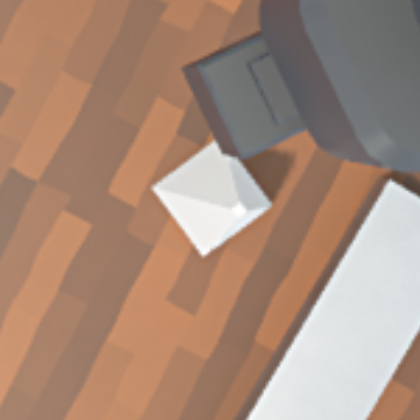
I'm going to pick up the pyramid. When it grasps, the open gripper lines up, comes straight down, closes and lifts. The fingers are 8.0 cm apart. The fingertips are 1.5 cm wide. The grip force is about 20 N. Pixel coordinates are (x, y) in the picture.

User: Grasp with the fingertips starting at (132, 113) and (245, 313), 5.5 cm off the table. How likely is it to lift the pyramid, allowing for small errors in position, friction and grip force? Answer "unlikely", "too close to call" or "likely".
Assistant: too close to call
